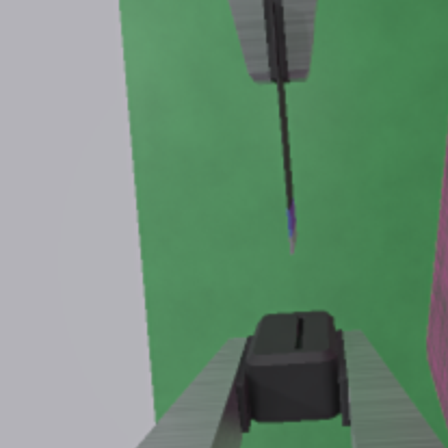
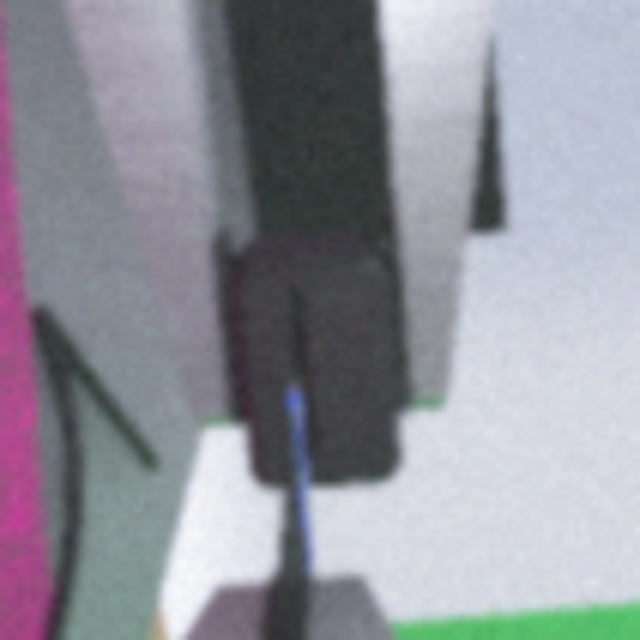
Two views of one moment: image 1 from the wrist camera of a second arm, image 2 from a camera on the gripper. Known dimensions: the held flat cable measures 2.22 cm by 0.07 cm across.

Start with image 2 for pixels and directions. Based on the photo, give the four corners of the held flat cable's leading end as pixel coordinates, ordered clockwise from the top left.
(291, 383), (298, 383), (315, 554), (308, 555)

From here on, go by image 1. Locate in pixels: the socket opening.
(299, 331)

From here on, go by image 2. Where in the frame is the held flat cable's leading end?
(303, 470)

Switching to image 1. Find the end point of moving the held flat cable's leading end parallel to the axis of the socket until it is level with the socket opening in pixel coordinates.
(300, 323)

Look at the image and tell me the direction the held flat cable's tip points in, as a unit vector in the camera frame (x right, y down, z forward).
[0.07, 0.97, 0.23]

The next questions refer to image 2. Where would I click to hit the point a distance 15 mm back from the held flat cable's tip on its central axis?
(300, 520)

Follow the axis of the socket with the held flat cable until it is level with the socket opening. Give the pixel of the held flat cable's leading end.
(307, 412)

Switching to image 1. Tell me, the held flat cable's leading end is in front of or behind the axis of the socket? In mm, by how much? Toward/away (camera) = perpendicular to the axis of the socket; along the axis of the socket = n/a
5.4 mm behind

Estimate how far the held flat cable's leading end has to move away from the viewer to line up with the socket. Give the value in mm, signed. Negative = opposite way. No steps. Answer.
-5.4

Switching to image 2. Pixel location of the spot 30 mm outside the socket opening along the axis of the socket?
(297, 454)

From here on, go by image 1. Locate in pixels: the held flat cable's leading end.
(294, 244)

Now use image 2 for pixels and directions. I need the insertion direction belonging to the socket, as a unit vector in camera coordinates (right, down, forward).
[0.00, -0.27, 0.96]

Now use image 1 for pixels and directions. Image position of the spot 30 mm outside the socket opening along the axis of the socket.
(290, 211)

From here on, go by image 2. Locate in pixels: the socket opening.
(303, 373)

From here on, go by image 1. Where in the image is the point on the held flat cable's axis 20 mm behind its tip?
(287, 162)

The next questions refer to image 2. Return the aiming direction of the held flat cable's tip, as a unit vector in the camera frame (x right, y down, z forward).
[0.00, -0.27, 0.96]

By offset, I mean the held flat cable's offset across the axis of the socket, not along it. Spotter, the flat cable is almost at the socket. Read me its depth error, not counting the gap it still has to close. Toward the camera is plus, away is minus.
-5.3 mm

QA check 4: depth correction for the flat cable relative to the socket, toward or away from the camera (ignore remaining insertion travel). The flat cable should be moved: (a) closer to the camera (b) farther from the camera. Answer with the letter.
a

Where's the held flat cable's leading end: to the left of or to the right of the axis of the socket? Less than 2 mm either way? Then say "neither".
neither
